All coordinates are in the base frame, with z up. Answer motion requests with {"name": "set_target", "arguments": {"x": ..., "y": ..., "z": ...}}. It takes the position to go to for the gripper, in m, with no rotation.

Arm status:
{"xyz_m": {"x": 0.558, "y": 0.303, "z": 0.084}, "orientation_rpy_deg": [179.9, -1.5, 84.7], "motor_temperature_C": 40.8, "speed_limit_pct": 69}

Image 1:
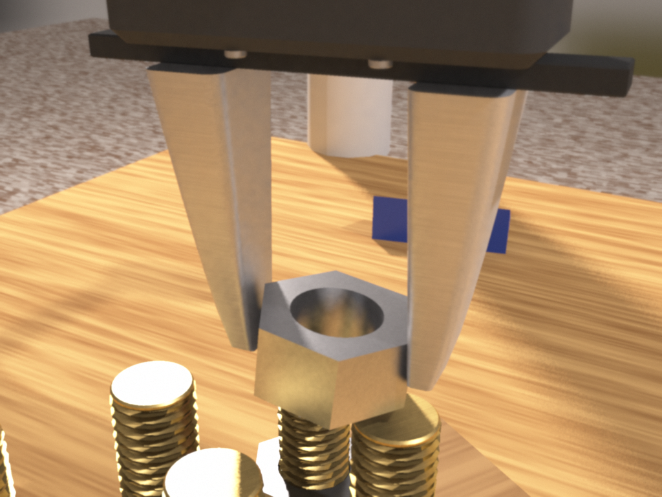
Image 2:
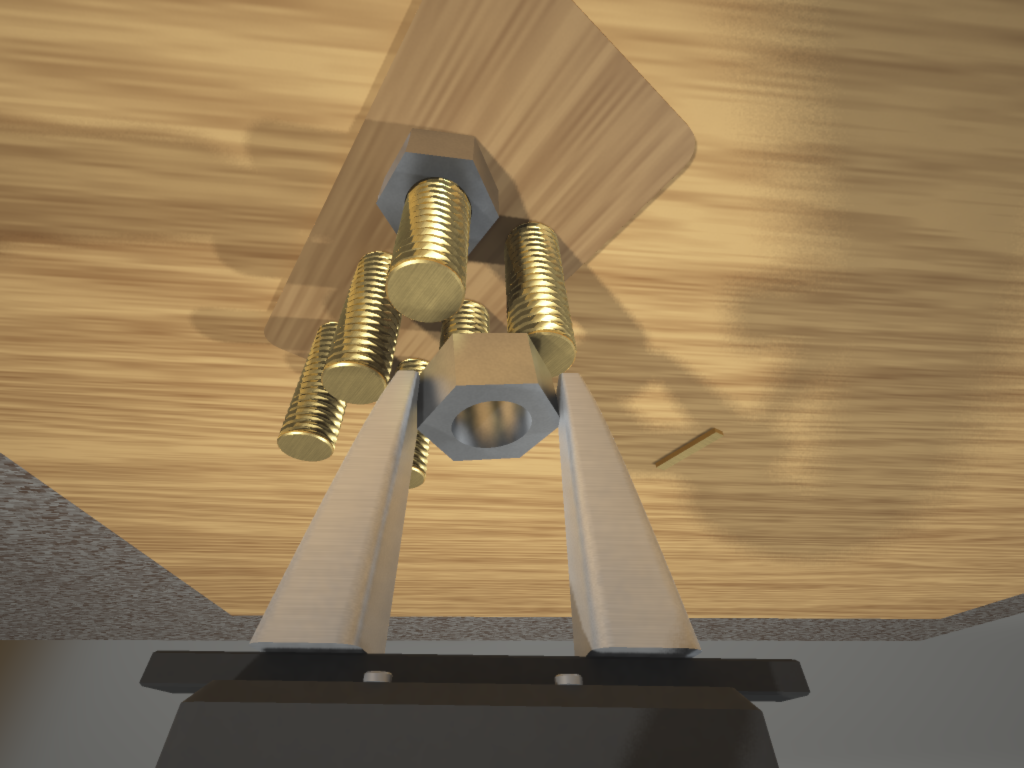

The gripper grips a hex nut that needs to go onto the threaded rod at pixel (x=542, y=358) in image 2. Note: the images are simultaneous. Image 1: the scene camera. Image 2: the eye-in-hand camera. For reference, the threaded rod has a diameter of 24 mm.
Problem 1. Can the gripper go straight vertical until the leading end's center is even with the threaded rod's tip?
{"name": "set_target", "arguments": {"x": 0.558, "y": 0.303, "z": 0.077}}
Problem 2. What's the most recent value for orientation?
[179.9, -1.5, 84.7]
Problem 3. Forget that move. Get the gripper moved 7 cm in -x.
{"name": "set_target", "arguments": {"x": 0.488, "y": 0.303, "z": 0.084}}
